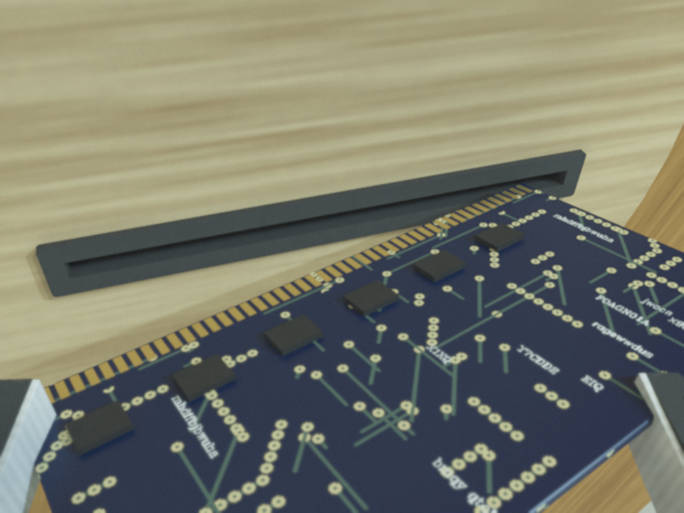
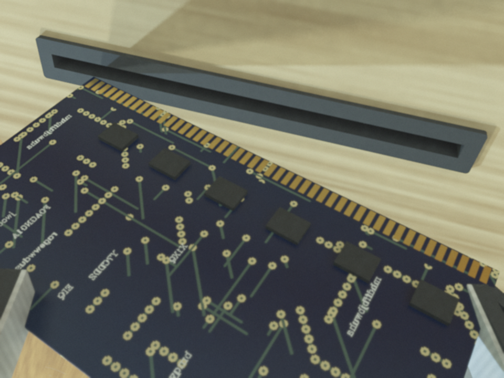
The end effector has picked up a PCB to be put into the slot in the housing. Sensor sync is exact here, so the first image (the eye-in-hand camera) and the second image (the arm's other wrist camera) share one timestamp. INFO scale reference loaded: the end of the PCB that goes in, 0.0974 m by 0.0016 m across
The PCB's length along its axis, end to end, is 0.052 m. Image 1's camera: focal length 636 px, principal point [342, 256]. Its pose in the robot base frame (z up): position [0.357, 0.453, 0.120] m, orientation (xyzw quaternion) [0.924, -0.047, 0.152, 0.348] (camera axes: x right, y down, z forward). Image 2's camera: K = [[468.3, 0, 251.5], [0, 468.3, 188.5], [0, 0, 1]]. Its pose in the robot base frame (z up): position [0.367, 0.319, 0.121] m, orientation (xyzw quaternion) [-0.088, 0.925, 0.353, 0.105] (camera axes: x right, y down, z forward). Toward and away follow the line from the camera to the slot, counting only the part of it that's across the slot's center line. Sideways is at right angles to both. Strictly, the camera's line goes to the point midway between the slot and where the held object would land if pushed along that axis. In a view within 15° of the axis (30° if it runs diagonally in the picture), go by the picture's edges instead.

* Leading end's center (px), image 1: [320, 272]
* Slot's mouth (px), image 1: [341, 219]
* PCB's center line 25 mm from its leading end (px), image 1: [418, 349]
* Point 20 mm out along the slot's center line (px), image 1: [378, 289]
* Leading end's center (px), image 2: [264, 160]
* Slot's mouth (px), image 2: [244, 103]
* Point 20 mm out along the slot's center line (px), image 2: [218, 152]
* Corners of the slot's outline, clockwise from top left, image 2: [53, 54], [461, 144], [455, 157], [56, 68]
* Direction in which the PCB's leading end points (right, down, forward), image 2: [0.54, -0.65, 0.53]
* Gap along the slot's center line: 15.8 mm
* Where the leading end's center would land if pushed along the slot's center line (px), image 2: [280, 120]
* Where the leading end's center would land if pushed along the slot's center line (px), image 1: [295, 217]

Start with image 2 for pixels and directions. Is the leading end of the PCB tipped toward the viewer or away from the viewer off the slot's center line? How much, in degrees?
14° toward

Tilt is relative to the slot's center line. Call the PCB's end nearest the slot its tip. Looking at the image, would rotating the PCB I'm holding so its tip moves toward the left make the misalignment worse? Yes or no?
No

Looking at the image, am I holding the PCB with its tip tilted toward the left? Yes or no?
No

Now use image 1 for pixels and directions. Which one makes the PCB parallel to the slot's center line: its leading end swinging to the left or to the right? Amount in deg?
19° right
